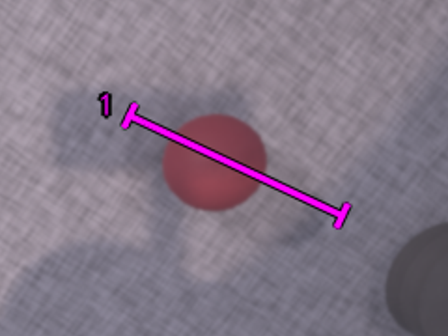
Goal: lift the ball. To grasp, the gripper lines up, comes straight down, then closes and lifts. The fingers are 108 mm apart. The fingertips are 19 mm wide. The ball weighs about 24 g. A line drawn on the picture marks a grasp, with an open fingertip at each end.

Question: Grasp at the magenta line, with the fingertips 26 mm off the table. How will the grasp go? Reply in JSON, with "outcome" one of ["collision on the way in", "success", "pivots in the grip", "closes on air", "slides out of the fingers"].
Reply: {"outcome": "success"}
